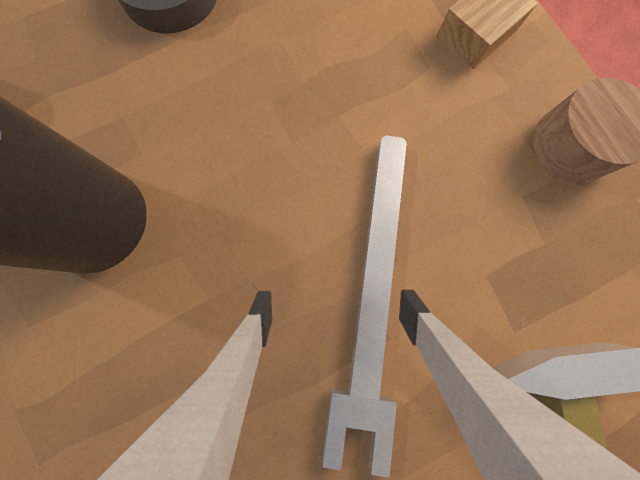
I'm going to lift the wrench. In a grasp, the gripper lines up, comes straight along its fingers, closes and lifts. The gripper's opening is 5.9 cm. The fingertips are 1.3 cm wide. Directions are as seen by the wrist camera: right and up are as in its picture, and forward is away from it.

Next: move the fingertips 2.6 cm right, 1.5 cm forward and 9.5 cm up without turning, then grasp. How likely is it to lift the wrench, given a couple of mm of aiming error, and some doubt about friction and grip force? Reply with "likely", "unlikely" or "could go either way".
unlikely

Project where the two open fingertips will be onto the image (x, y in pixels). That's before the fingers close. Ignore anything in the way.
[328, 113] and [444, 113]

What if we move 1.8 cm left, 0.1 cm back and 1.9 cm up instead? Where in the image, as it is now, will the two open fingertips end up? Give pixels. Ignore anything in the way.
[231, 264] and [360, 264]

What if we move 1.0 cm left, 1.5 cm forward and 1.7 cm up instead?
[256, 266] and [372, 265]
